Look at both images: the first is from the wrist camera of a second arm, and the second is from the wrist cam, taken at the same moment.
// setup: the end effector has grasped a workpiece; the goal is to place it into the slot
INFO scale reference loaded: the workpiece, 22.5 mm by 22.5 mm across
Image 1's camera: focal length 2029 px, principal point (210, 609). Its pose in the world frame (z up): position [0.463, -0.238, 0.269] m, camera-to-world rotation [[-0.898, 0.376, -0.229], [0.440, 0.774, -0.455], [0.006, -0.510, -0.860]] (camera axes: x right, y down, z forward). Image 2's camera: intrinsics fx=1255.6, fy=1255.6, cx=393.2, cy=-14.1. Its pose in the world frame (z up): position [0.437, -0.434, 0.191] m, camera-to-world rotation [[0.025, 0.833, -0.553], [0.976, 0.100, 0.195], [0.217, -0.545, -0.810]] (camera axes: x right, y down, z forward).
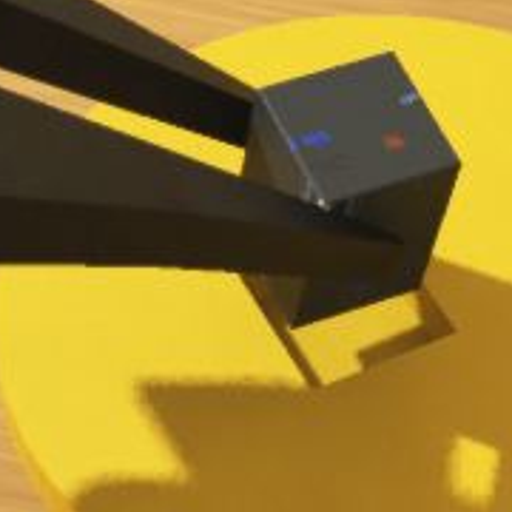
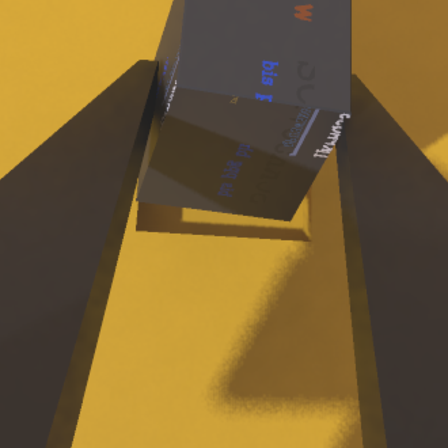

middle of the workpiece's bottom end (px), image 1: (324, 255)
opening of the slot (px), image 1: (346, 302)
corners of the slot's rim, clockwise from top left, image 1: (236, 272), (378, 218), (457, 332), (311, 390)
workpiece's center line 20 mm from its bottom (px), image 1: (346, 174)
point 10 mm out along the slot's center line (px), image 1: (350, 261)
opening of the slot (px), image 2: (228, 156)
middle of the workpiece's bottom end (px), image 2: (219, 144)
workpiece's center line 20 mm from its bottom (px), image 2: (249, 72)
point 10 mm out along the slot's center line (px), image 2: (236, 128)
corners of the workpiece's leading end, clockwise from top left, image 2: (151, 69), (294, 92), (290, 222), (135, 202)
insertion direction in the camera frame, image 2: [-0.22, 0.54, 0.81]
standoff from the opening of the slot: 1.1 cm
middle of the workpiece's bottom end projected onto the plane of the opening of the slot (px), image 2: (212, 174)
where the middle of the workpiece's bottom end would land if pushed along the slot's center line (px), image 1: (321, 298)

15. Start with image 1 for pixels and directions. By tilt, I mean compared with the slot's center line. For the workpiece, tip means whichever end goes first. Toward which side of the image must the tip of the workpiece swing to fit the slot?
Right

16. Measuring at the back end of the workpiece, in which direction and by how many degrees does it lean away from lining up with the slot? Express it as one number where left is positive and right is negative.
-6°

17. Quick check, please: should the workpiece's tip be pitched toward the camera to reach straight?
Yes

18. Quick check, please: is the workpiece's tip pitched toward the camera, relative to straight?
No

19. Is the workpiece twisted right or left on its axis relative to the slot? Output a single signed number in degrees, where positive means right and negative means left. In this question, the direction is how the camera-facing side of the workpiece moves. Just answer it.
-1

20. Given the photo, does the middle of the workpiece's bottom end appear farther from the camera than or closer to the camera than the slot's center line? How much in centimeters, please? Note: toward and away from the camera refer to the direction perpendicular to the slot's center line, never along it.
0.0 cm
